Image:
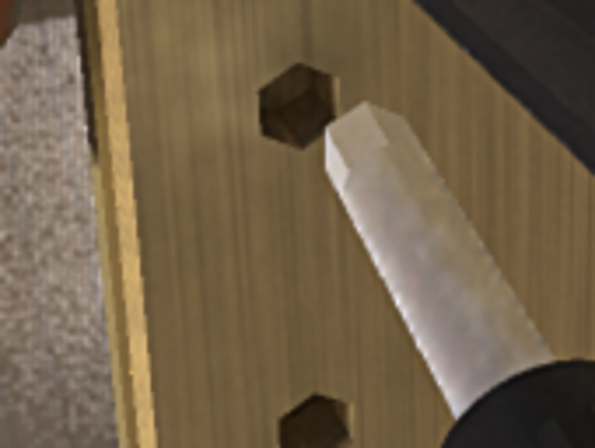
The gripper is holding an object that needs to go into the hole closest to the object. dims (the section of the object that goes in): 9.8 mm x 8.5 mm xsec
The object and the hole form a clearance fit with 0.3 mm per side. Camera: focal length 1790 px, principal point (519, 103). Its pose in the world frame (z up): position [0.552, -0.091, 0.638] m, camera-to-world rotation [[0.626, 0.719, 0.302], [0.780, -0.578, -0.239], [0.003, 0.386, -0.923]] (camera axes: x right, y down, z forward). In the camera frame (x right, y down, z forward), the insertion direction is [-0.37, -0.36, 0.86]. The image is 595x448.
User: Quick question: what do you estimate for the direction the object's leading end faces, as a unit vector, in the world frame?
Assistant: [-0.30, -0.20, -0.93]

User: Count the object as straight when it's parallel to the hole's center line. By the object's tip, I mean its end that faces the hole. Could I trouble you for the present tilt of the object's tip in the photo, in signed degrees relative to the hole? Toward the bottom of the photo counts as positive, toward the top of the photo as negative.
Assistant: -6.0°

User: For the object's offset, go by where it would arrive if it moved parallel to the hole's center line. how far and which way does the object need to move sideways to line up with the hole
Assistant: 3.9 mm left

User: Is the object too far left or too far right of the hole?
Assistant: right
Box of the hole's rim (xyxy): [258, 64, 340, 148]

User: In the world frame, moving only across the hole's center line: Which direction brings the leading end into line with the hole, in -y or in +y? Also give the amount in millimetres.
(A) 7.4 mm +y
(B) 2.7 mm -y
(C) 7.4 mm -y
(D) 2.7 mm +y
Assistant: B
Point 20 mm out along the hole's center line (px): (353, 178)

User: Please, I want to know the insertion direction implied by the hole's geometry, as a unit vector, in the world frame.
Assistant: [-0.23, -0.29, -0.93]
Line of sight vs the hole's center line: 26.6°
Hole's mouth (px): (299, 106)
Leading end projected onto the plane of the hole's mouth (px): (334, 103)
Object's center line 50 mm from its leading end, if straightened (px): (546, 370)
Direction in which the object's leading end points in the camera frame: [-0.34, -0.46, 0.82]
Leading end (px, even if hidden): (363, 139)

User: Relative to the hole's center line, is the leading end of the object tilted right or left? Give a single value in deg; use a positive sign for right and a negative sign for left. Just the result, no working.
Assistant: +1.7

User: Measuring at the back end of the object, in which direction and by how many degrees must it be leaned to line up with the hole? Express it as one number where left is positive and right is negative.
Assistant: -1.7°
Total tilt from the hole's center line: 6.2°
